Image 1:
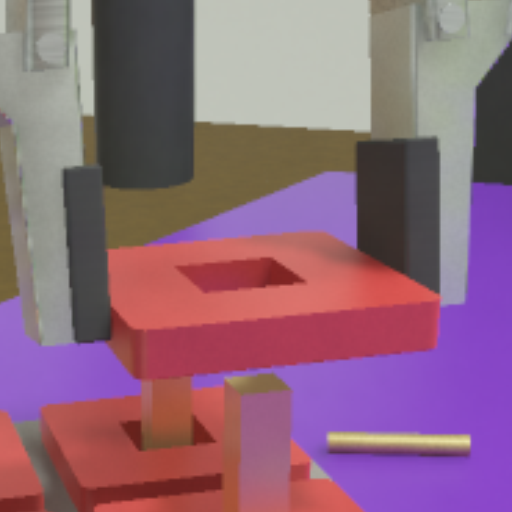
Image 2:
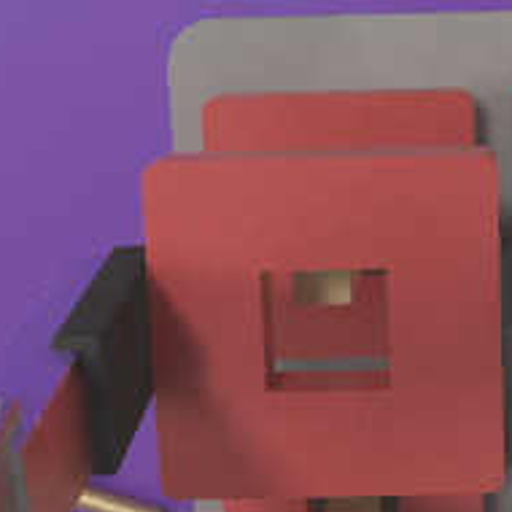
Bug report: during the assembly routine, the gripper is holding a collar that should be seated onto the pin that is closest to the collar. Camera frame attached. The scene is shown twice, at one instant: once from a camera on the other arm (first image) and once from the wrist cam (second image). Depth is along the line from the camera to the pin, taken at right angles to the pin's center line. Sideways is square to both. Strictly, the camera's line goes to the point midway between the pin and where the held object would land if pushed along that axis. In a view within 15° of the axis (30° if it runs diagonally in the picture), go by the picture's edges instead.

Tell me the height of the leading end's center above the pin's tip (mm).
11.4 mm

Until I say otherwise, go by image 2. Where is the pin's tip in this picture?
(321, 276)

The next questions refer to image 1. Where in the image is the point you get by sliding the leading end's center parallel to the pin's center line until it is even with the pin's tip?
(237, 380)

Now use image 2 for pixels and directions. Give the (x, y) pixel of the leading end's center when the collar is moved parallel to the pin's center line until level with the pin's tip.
(339, 291)

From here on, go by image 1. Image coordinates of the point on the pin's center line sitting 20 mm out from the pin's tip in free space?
(260, 275)

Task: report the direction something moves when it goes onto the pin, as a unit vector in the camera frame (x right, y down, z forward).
[0.05, 0.93, 0.37]

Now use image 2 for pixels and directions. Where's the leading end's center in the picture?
(332, 313)

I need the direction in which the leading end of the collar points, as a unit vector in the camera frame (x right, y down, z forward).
[0.00, -0.13, 0.99]

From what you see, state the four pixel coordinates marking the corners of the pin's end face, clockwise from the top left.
(290, 248), (349, 247), (351, 303), (293, 305)

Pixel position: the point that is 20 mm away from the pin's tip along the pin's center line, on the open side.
(304, 314)

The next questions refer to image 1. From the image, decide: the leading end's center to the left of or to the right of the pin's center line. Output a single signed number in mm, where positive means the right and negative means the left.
-3.7

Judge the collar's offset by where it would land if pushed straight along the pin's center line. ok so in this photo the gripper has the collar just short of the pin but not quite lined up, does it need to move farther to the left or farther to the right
farther to the right

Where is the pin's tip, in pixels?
(257, 383)

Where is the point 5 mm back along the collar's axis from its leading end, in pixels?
(238, 293)

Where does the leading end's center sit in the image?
(238, 320)

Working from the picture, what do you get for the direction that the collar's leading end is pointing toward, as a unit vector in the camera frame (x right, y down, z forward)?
[0.05, 0.93, 0.37]

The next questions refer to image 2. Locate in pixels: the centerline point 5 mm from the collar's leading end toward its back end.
(328, 323)

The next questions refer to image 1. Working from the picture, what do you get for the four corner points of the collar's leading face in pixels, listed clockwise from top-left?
(67, 295), (319, 271), (442, 349), (134, 382)

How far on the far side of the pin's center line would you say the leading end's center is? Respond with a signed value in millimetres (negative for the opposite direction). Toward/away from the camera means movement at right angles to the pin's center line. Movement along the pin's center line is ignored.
+1.5

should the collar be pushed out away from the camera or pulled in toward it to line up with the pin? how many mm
pulled in toward the camera, 1.5 mm

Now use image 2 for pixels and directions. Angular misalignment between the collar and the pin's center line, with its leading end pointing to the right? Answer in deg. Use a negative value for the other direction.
0

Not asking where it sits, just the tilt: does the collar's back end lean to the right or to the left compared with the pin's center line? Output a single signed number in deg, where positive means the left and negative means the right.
0

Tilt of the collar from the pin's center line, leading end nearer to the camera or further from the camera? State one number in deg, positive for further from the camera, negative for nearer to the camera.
0
